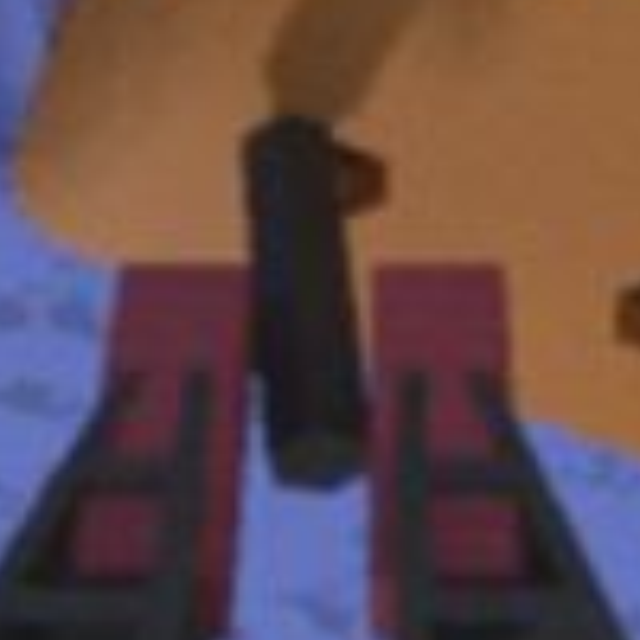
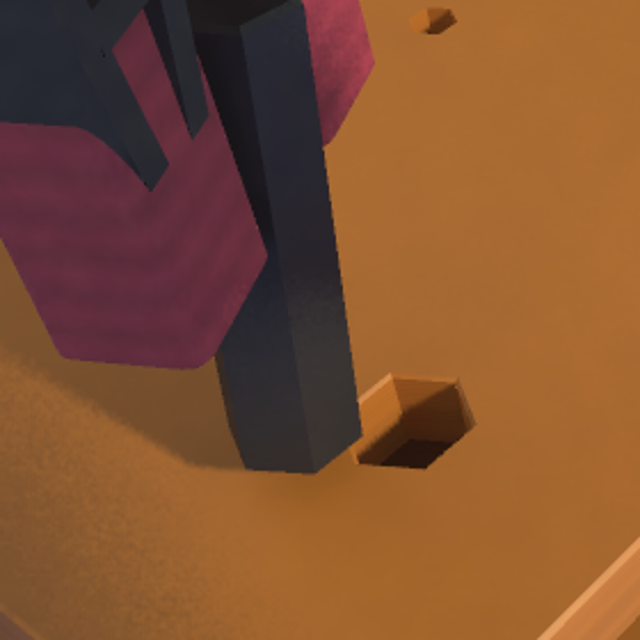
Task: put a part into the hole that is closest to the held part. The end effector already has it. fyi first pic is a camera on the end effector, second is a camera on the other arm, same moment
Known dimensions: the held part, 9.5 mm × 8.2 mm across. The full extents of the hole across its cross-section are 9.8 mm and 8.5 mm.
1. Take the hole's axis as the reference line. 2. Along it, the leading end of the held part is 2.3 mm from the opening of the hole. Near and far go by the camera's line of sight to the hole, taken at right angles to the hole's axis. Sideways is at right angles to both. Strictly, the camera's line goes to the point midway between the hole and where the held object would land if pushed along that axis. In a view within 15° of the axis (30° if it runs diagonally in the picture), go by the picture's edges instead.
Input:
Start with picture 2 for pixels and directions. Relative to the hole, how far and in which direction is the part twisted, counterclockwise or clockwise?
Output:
It's twisted 4.9° counterclockwise.
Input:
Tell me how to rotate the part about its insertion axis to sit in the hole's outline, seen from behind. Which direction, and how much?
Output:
Clockwise, 4.9 degrees
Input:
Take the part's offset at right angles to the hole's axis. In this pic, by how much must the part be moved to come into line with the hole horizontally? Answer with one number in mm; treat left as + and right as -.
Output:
-8 mm
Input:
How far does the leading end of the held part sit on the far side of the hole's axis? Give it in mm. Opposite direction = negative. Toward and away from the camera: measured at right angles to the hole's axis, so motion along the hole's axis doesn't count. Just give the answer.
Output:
0
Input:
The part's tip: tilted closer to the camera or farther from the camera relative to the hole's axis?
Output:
Closer
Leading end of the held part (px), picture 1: (289, 146)
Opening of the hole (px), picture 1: (341, 182)
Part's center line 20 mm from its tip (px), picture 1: (306, 318)
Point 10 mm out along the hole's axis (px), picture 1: (338, 257)
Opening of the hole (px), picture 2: (407, 419)
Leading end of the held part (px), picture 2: (296, 435)
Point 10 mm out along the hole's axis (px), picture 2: (380, 323)
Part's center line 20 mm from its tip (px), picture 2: (256, 203)
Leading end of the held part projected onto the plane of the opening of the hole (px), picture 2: (304, 457)
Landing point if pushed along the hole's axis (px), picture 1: (290, 129)
